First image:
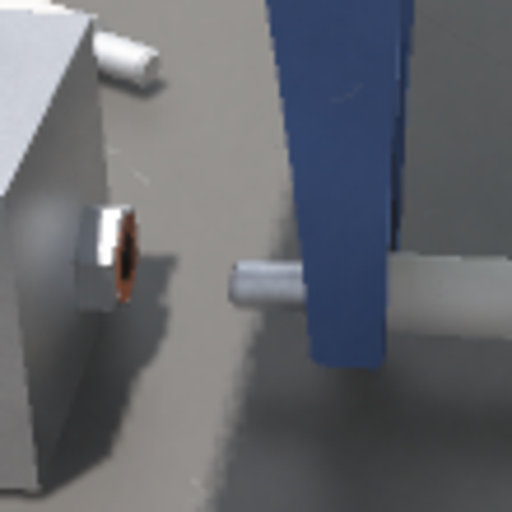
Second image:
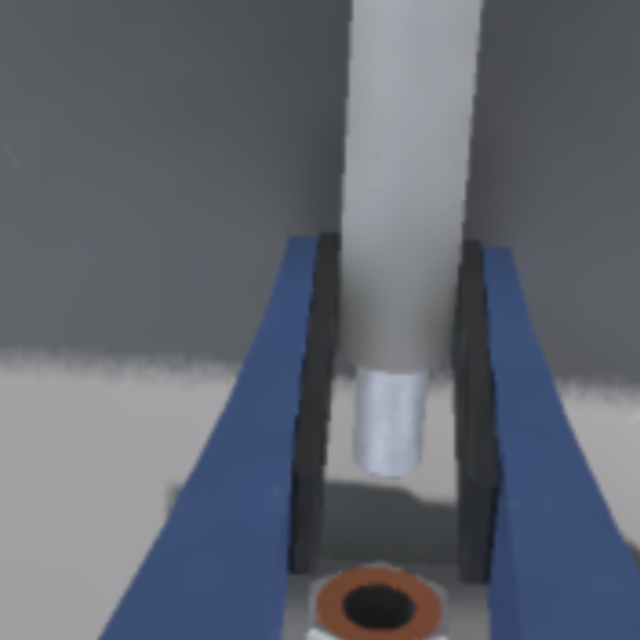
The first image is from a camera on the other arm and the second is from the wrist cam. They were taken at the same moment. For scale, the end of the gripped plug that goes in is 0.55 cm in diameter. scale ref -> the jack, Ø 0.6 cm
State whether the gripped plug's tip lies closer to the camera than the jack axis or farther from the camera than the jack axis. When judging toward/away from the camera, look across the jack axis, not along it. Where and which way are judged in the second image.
Farther
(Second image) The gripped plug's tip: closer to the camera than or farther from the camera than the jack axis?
Farther
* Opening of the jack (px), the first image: (126, 257)
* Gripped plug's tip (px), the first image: (231, 284)
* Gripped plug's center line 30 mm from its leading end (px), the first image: (497, 298)
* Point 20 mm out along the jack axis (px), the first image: (303, 266)
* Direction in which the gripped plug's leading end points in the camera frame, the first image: [-1.00, -0.04, 0.06]
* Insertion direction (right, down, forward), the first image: [-1.00, -0.04, 0.06]
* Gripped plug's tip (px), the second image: (386, 464)
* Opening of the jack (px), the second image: (378, 607)
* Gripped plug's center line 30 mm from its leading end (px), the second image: (409, 110)
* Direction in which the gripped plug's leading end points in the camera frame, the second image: [-0.05, 0.89, 0.46]
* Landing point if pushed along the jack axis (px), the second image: (378, 583)
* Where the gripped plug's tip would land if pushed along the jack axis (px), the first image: (129, 279)
